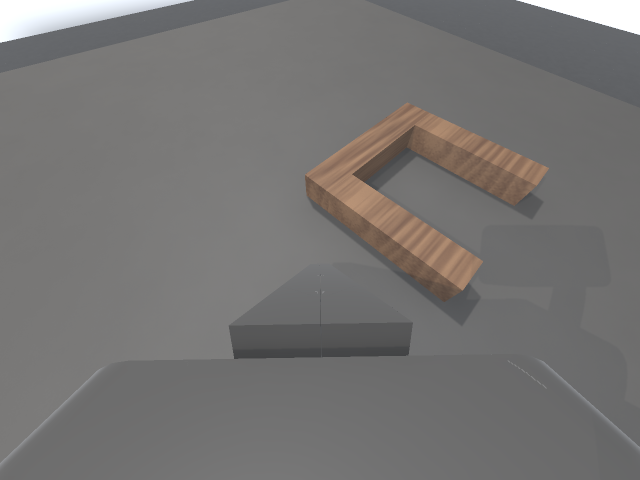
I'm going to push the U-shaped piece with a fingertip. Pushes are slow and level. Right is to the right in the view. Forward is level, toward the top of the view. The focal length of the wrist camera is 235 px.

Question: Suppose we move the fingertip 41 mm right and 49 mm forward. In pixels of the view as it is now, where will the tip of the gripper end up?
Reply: [375, 213]

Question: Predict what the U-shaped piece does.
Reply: It slides along with almost no turn.

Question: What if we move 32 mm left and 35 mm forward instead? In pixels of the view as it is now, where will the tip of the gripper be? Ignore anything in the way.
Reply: [274, 229]
